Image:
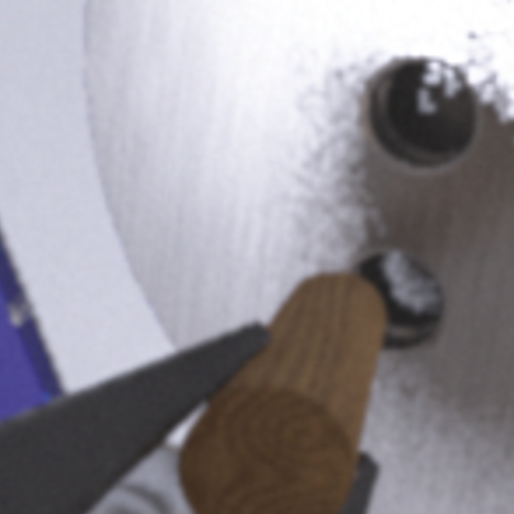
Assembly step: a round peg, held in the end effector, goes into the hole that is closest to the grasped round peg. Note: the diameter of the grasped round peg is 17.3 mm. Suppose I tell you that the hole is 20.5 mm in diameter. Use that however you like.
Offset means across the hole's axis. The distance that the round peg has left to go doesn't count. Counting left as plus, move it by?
-3.2 mm
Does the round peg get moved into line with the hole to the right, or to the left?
right
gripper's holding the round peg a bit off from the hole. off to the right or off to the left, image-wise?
to the left
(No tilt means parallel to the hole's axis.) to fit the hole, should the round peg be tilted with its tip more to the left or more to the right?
right
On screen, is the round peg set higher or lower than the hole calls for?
higher
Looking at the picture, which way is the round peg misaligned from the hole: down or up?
Up
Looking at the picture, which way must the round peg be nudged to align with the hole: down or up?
Down
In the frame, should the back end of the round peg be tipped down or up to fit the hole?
down
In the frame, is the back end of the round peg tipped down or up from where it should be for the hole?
up
